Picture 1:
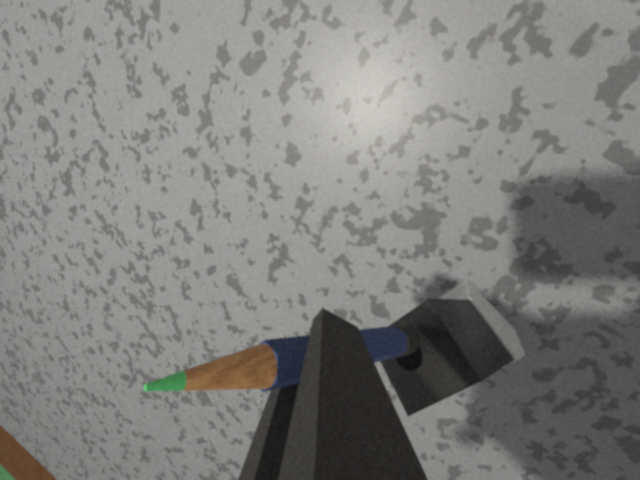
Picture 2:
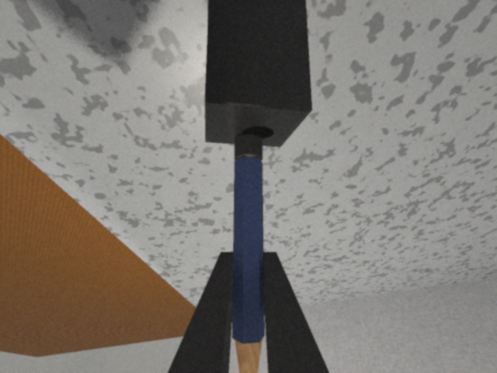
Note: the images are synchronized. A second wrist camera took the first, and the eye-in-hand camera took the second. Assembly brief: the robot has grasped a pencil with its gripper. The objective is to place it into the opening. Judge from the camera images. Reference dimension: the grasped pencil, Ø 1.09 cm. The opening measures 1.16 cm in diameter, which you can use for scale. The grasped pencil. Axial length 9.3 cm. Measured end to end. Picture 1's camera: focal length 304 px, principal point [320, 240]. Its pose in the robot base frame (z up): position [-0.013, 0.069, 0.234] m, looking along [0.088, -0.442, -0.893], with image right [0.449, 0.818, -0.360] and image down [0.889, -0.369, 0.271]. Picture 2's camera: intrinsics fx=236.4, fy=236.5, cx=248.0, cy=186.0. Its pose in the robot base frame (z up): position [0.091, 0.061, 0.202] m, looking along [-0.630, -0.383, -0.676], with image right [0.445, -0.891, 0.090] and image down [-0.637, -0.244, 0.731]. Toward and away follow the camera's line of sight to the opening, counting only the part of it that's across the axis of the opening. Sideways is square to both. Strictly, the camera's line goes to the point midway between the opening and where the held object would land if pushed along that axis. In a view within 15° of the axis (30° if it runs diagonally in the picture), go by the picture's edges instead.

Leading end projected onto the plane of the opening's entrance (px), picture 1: [406, 339]
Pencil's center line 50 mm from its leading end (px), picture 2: [248, 275]
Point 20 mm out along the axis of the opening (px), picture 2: [258, 186]

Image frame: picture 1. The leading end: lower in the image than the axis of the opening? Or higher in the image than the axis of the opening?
Higher
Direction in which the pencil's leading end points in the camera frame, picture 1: [0.66, 0.15, 0.73]
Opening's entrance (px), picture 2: [258, 133]

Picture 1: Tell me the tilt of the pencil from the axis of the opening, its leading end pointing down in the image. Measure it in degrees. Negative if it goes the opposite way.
0
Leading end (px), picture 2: [248, 138]
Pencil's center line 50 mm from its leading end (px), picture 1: [320, 355]
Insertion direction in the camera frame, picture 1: [0.66, 0.15, 0.73]
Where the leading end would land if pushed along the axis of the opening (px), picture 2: [248, 137]
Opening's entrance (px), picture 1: [407, 354]
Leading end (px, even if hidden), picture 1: [406, 339]
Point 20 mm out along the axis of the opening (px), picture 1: [380, 361]

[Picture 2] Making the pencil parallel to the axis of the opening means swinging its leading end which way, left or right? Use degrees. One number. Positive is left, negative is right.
0
